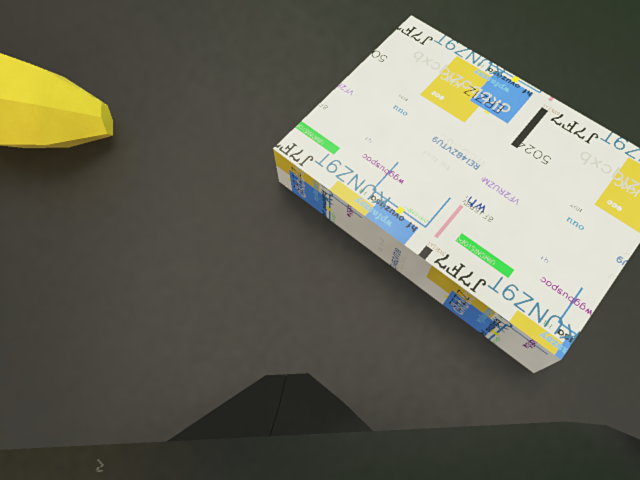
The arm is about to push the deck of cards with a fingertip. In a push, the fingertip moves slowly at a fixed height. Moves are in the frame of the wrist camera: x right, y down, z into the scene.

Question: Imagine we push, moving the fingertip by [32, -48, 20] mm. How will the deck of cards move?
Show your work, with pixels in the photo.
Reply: The push goes from [288, 389] to [402, 203].
In the photo, it goes mostly up.
The center of mass is at [466, 178]. Projected to the push's height, it's at [464, 184].
The push's line passes left of the center of mass.
Pushing up, left of the center of mass, turns it clockwise.
Answer: It slides, and turns clockwise by about 10° (seen from above).

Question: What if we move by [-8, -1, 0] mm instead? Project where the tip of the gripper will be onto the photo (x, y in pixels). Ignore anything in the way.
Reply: [256, 385]
